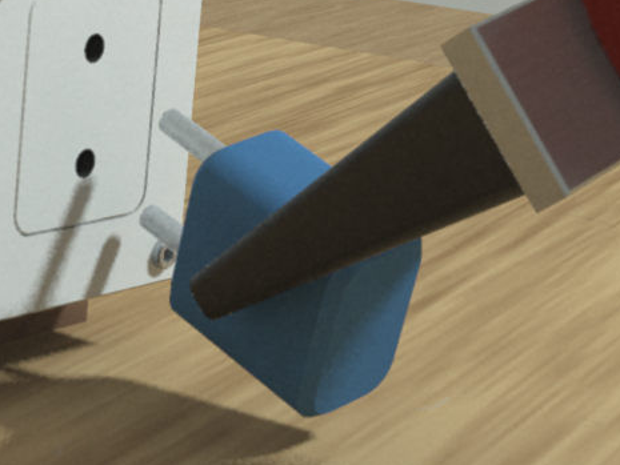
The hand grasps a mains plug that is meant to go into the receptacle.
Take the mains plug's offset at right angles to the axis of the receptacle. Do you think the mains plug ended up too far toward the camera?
No
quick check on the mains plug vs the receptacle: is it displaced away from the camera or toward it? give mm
away from the camera, 12.0 mm
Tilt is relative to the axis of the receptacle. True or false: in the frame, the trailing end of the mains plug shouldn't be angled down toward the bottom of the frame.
True
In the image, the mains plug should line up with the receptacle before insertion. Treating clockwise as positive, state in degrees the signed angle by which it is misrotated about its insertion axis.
-11°
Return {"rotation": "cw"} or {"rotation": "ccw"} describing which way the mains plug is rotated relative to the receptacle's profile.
{"rotation": "ccw"}
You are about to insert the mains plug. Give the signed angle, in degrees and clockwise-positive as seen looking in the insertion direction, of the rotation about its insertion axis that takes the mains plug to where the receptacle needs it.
+11°
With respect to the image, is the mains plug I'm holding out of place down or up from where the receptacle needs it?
down
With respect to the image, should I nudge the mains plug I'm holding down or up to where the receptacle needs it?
up
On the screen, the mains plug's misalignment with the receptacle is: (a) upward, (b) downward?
(b) downward
